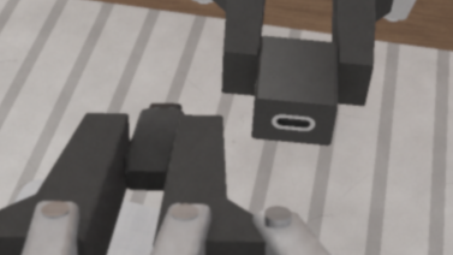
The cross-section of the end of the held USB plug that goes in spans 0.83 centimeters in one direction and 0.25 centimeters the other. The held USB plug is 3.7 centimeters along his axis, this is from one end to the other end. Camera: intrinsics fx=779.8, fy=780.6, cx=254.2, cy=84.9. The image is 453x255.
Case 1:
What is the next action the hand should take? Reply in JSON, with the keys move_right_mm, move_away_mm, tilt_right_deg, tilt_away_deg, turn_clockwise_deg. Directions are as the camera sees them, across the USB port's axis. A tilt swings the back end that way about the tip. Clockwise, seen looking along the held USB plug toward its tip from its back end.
{"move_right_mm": 32.3, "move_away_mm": 3.4, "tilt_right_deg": -2, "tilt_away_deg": 22, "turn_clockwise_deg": 3}

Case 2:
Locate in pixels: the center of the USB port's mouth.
[293, 122]

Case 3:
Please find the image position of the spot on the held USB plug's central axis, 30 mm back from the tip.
[150, 164]

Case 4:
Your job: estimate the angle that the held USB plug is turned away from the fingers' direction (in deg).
0.0 degrees

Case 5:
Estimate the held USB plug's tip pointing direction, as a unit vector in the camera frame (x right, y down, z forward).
[0.00, -0.38, 0.93]

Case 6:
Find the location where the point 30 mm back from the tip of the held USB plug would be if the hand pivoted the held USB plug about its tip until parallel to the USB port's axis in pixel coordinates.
[144, 204]

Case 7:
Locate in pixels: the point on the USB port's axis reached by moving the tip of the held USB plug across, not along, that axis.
[292, 133]

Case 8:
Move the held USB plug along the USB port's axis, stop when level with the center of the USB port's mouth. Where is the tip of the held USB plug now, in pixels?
[168, 96]
